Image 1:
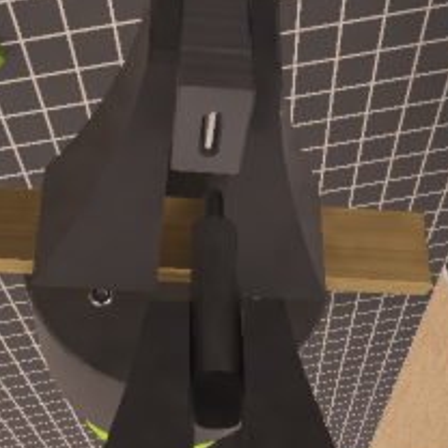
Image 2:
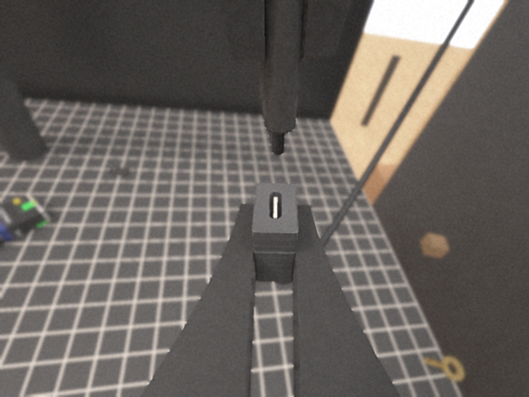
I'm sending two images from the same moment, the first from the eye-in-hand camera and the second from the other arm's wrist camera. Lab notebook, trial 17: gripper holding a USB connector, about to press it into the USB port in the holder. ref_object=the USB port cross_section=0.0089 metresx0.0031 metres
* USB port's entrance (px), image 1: [210, 134]
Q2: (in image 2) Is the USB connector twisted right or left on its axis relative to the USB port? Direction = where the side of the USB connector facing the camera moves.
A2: right
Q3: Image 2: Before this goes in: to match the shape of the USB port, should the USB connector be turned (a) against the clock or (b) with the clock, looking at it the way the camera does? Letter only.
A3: b
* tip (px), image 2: [276, 143]
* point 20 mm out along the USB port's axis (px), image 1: [212, 245]
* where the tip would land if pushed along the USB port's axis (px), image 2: [275, 197]
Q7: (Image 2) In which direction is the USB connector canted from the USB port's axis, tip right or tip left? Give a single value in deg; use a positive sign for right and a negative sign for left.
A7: 0
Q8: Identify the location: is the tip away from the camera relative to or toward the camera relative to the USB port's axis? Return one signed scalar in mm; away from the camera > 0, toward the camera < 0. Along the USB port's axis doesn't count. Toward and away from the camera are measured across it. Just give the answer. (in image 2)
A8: 2.4
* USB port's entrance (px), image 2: [275, 204]
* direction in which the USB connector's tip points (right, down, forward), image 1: [0.01, -0.84, 0.54]
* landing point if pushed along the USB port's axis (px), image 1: [212, 122]
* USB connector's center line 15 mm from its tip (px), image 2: [277, 69]
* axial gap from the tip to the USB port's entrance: 16.0 mm
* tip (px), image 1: [213, 209]
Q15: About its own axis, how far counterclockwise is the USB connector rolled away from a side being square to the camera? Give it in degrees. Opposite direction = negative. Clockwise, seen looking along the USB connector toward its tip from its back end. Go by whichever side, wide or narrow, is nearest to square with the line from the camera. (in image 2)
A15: 7
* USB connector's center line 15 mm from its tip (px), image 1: [215, 306]
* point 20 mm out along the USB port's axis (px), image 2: [276, 133]
